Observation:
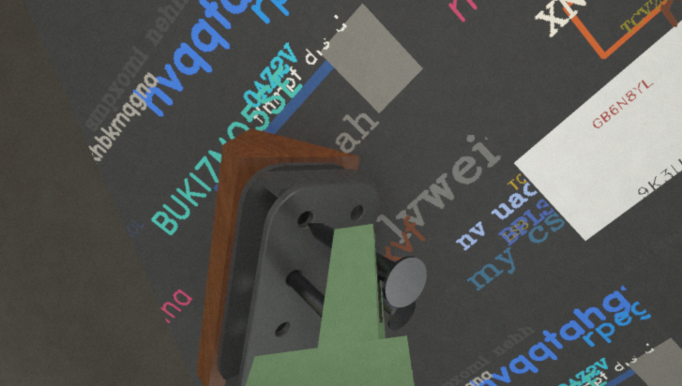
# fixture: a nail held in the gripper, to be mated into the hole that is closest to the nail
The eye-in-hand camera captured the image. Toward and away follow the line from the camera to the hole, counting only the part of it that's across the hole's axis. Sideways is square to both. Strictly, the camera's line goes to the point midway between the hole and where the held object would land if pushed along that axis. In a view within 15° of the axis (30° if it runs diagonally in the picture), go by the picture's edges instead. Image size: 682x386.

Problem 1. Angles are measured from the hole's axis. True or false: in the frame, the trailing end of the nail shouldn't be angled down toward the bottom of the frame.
False

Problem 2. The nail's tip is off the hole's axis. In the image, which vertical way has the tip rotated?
Down

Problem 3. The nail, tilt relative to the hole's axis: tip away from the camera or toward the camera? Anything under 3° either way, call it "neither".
Away

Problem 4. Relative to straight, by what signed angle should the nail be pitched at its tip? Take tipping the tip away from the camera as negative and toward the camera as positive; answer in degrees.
+14°

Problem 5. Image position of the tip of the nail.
(308, 224)

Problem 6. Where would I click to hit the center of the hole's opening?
(306, 220)

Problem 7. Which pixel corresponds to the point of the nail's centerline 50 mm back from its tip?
(406, 282)

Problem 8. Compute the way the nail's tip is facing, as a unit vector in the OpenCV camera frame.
[-0.58, -0.25, 0.77]

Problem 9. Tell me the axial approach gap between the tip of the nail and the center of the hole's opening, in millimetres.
2.3 mm

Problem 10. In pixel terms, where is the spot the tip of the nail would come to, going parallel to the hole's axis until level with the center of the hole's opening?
(304, 221)
